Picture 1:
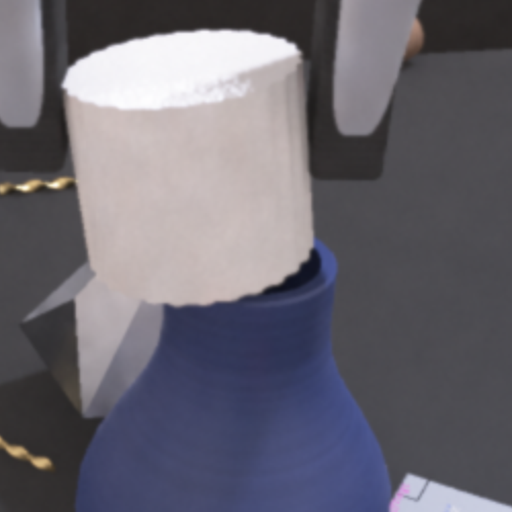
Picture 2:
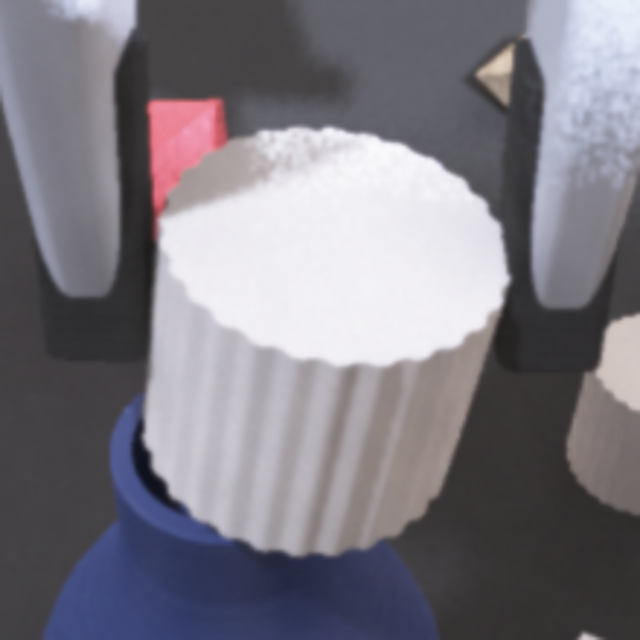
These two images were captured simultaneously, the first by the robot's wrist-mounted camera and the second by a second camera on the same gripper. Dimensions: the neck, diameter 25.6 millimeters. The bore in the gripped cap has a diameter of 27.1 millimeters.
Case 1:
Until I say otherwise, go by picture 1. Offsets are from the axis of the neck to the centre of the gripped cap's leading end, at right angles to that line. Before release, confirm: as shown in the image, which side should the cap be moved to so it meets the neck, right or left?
Right
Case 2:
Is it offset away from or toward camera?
Toward
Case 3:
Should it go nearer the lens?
No
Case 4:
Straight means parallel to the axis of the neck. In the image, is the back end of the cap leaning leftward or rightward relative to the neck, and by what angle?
Leftward, 7°
